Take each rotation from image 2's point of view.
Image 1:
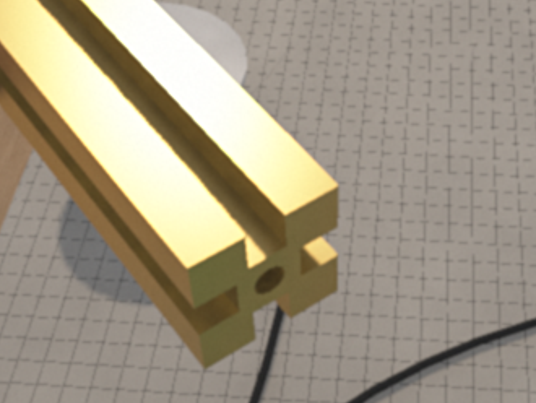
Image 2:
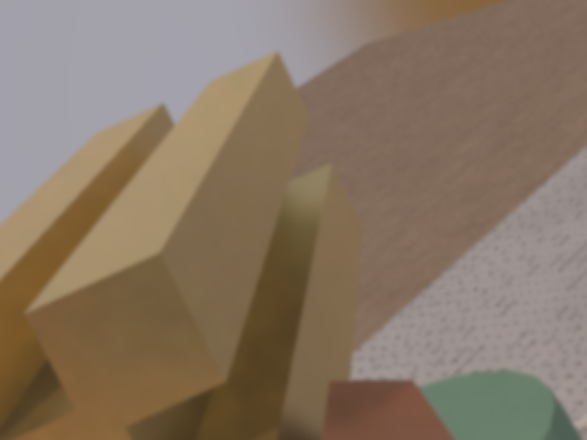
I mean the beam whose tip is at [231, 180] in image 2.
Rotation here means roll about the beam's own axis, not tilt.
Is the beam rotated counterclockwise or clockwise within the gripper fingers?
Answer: Counterclockwise
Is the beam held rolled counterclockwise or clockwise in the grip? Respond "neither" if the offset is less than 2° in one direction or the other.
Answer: Counterclockwise
